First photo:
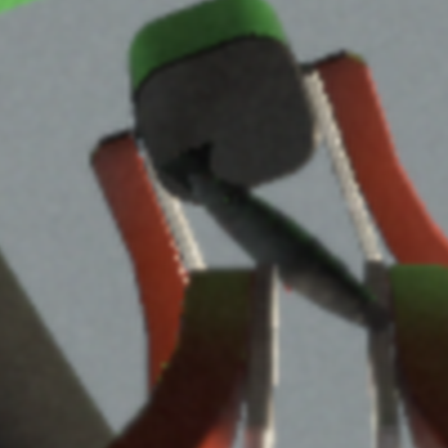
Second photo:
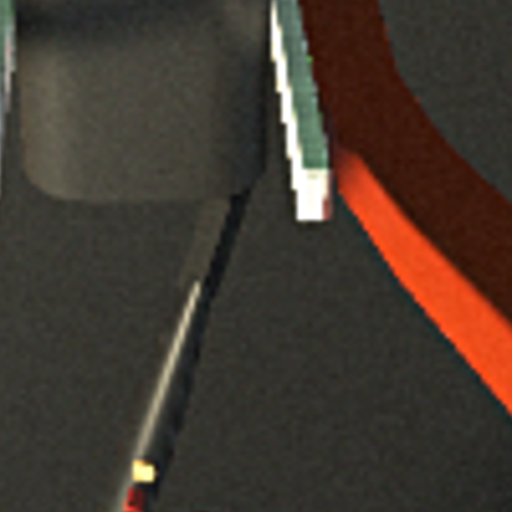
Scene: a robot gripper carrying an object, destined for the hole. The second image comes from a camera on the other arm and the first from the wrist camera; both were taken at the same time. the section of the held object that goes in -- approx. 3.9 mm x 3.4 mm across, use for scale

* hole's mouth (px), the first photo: (199, 156)
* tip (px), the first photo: (175, 167)
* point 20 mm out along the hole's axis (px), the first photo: (210, 209)
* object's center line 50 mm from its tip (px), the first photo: (318, 273)
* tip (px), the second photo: (231, 189)
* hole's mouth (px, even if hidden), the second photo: (198, 159)
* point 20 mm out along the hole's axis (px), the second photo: (199, 332)
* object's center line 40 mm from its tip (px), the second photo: (129, 498)
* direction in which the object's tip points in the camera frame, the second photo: [0.22, -0.86, -0.46]
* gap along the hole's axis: 4.2 mm
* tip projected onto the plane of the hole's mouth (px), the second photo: (232, 151)
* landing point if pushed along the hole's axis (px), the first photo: (173, 156)

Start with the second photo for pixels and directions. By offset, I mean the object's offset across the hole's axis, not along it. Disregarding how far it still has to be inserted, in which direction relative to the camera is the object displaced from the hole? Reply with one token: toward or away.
away

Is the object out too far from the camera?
Yes

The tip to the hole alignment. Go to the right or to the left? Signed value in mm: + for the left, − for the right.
3.0

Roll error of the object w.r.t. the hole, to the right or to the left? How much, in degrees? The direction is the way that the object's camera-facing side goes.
Hard to tell from this view: probably between 34° left and 2° right. A closer look or another angle would help.

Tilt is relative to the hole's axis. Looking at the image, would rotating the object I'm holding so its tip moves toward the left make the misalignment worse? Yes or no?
No

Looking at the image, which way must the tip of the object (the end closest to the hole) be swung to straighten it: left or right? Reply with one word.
left
